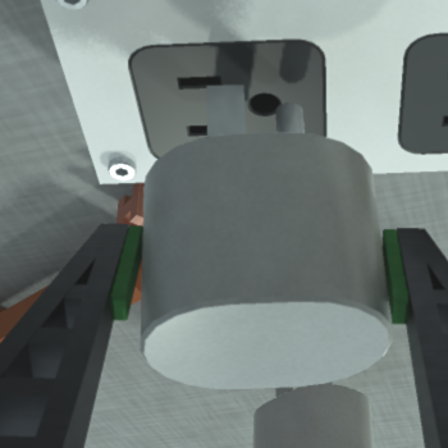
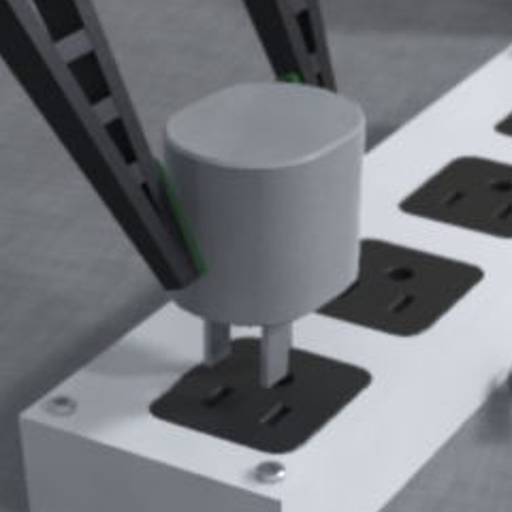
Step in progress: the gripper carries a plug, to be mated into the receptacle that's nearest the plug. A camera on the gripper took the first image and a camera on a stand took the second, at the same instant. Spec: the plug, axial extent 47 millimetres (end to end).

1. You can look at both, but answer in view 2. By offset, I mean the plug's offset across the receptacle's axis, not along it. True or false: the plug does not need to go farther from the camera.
True
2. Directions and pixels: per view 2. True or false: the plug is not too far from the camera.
False
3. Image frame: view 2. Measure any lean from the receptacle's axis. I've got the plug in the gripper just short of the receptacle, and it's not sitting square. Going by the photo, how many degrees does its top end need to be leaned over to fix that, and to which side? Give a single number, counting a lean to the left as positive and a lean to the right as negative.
2°
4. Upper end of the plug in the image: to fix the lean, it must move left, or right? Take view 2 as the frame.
left
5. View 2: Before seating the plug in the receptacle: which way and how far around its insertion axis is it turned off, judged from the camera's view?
clockwise 3°
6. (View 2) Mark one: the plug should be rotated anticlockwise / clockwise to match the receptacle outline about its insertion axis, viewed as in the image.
anticlockwise
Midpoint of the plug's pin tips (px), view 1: (255, 110)
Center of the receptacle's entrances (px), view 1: (232, 106)
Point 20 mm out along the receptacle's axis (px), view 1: (230, 194)
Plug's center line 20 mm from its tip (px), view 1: (260, 202)
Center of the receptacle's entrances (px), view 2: (262, 392)
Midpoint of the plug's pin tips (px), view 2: (261, 360)
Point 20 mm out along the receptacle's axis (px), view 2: (258, 296)
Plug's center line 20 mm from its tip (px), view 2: (262, 263)
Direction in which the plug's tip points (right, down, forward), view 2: [-0.07, 0.83, 0.55]
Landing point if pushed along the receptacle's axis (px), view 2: (261, 377)
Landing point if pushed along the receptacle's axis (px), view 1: (255, 94)
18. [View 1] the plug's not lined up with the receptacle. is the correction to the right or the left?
to the left
